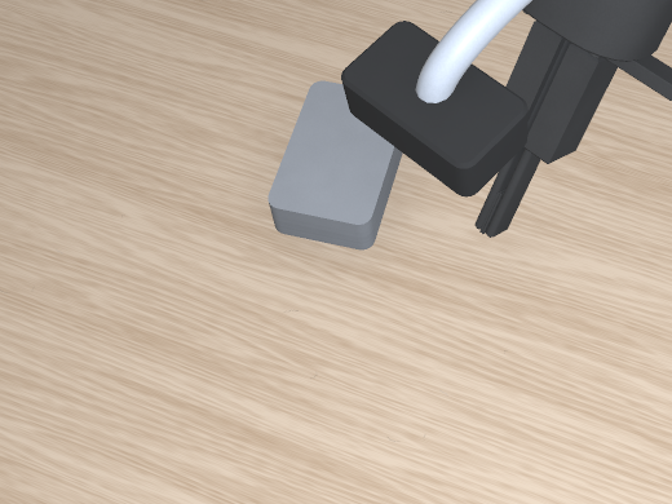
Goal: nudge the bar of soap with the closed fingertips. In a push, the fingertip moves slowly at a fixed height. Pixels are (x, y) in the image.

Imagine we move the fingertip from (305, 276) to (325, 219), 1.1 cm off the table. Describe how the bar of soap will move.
It slides along with almost no turn.
